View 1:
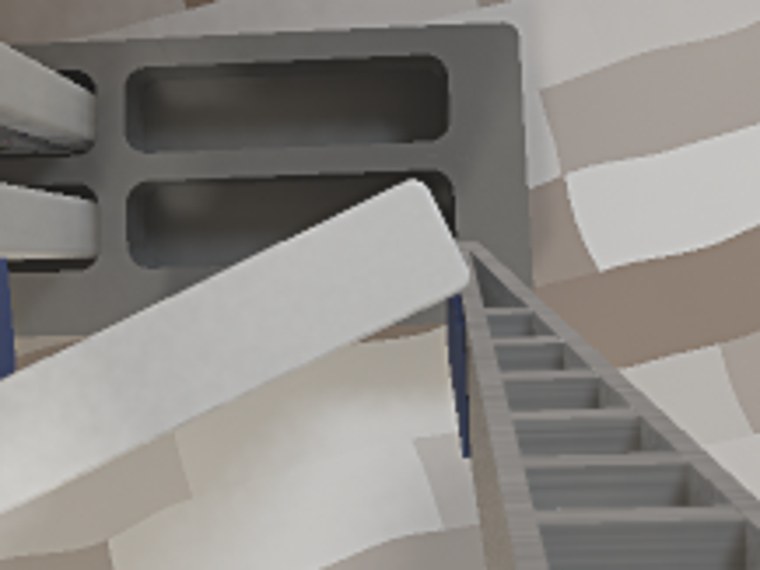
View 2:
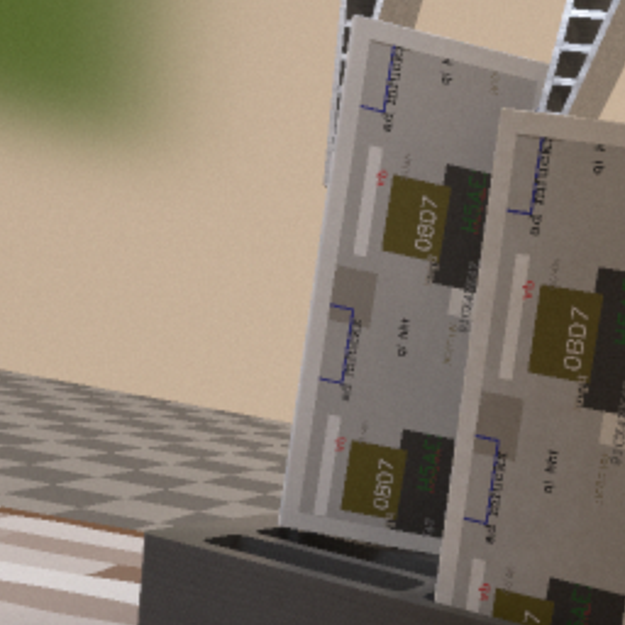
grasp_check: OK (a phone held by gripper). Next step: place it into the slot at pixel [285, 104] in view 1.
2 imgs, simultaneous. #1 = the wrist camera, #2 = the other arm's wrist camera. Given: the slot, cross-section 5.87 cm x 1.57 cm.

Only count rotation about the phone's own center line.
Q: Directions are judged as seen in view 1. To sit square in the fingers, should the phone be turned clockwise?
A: Yes
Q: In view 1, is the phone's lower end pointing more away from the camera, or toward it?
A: Away
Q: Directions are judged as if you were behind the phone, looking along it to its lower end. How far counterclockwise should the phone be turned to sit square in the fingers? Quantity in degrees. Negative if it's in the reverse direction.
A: -24
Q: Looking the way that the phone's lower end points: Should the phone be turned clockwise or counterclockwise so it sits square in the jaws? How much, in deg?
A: Clockwise, 24 degrees
